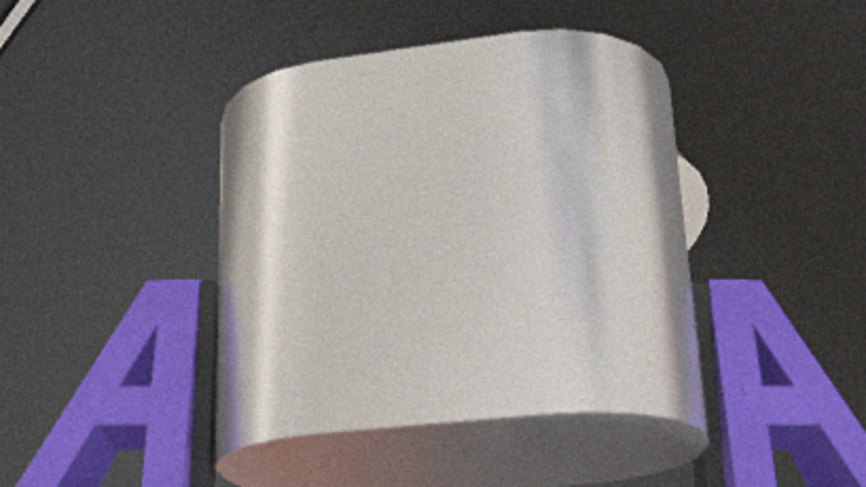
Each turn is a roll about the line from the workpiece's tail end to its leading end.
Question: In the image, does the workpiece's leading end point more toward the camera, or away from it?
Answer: Away
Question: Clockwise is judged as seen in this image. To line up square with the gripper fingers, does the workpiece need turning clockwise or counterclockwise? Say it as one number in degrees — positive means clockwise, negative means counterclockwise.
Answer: 13
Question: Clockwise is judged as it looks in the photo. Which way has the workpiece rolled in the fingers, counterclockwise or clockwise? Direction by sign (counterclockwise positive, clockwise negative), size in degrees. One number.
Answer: 13
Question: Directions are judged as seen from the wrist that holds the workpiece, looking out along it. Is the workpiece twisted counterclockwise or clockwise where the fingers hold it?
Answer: Counterclockwise
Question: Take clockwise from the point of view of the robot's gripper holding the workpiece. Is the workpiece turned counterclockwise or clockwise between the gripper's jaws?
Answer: Counterclockwise
